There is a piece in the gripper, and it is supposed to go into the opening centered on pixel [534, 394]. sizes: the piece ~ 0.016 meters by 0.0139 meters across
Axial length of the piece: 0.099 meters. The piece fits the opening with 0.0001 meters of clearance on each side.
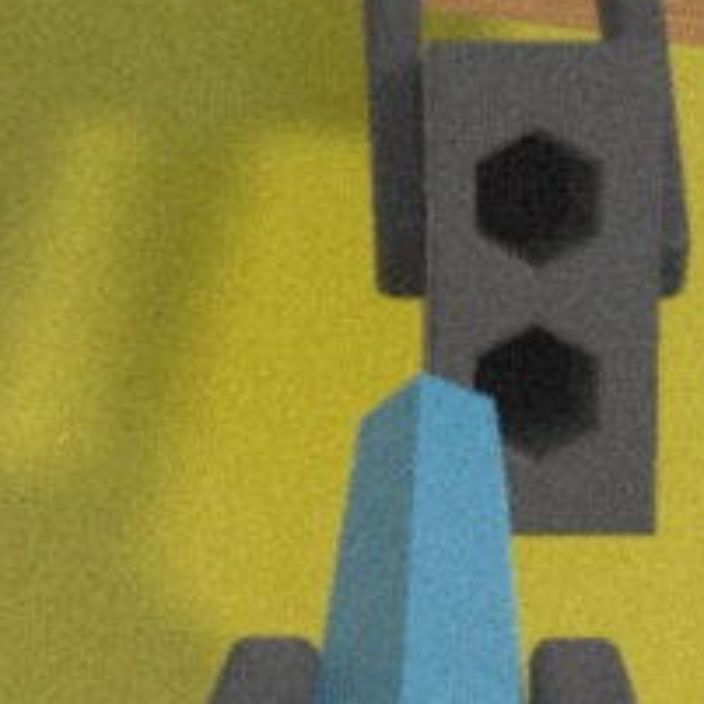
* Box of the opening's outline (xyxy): [473, 328, 594, 458]
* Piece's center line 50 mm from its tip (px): (427, 601)
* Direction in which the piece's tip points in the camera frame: [-0.01, -0.18, 0.98]
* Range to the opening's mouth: 24.9 cm
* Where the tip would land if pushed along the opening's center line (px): (425, 408)
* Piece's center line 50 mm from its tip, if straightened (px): (449, 547)

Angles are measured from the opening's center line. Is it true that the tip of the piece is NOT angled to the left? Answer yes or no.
yes

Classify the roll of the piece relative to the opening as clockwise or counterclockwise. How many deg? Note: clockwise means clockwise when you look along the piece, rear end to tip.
Counterclockwise, 8.9°

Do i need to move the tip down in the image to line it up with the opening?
No

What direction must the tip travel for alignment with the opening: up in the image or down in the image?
Up

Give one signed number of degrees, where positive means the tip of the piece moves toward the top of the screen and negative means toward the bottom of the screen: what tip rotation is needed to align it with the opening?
-5.1

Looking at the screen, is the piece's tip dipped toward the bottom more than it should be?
No
